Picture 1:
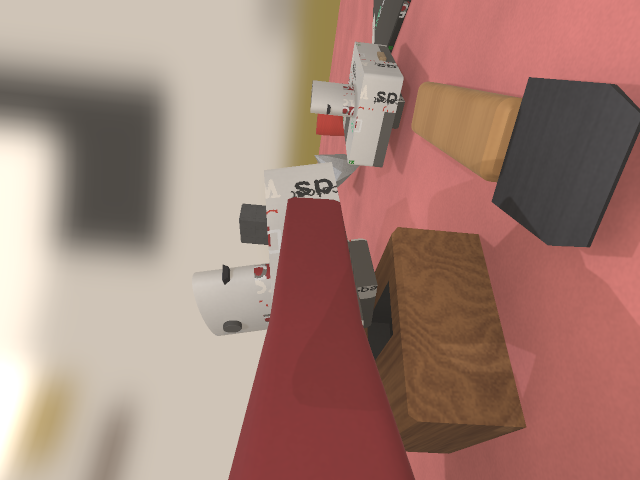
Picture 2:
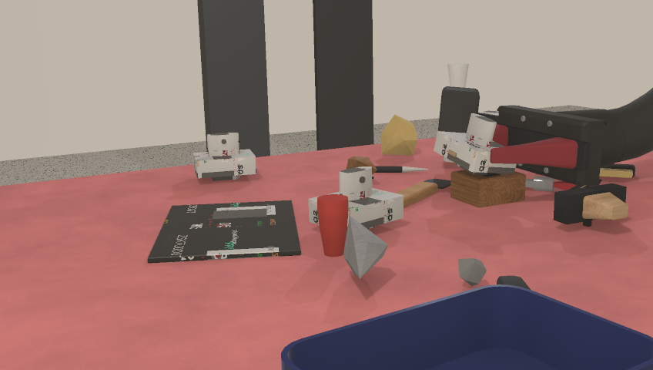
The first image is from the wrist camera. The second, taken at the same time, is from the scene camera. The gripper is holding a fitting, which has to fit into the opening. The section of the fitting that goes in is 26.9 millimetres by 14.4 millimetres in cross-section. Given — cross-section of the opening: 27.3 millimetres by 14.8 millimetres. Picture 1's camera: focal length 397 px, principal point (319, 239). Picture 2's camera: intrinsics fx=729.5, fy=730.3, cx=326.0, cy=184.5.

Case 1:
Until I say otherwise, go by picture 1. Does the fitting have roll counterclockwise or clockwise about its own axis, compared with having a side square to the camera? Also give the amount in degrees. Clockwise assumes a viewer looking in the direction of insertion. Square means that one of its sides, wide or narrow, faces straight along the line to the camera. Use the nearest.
counterclockwise, 27°

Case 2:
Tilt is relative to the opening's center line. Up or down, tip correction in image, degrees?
Down 12°

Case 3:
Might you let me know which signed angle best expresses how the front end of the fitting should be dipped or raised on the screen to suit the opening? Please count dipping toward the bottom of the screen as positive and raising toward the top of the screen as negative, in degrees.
+12°

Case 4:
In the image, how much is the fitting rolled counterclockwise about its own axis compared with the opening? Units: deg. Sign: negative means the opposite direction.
0

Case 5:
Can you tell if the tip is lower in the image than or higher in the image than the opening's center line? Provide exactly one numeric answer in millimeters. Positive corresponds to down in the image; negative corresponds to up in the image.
-11.6

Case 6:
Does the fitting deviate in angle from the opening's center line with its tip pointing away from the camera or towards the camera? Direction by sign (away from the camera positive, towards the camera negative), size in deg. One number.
-4

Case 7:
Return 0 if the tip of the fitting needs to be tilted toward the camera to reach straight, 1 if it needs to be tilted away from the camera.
1
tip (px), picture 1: (369, 285)
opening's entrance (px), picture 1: (378, 327)
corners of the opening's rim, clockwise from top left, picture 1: (388, 280), (393, 334), (369, 368), (367, 321)
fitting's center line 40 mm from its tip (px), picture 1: (228, 303)
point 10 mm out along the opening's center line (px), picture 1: (342, 324)
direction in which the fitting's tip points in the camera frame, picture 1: [0.99, -0.13, 0.03]
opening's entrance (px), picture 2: (484, 172)
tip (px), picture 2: (470, 169)
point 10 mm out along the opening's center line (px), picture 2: (484, 161)
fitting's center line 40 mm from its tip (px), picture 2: (482, 124)
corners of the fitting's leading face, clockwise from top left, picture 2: (455, 164), (468, 165), (486, 175), (473, 174)
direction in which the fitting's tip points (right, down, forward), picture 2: [-0.18, 0.94, 0.29]
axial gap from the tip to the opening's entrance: 3.1 mm
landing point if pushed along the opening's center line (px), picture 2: (470, 173)
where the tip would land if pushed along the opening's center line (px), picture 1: (379, 285)

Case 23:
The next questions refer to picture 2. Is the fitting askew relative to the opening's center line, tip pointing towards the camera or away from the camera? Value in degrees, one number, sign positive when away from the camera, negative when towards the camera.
2

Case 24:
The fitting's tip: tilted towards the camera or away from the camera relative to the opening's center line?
away
